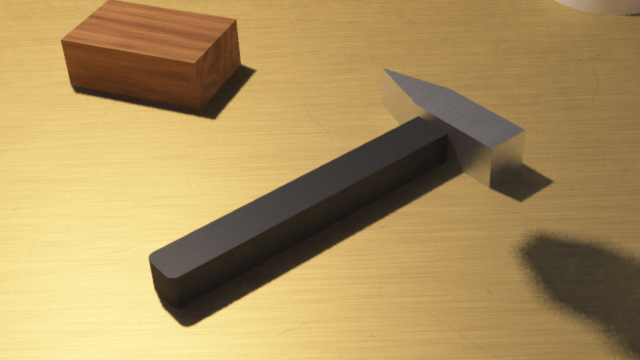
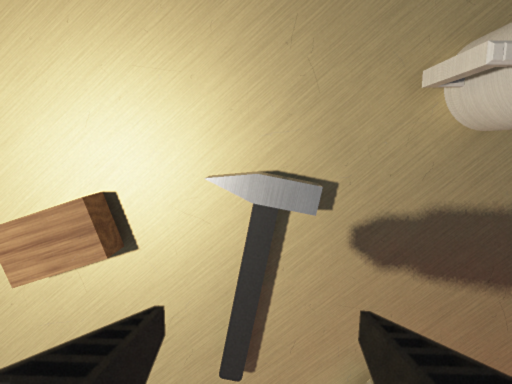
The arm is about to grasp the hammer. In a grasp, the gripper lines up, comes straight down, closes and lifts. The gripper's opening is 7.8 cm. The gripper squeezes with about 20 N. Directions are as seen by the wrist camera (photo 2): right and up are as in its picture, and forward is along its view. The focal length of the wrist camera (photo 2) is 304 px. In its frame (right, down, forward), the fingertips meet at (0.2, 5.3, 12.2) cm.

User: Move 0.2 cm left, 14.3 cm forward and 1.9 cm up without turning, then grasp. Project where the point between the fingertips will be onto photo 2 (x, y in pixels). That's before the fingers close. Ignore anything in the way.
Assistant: (255, 230)

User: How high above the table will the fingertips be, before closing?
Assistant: 0.5 cm

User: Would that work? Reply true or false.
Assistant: true
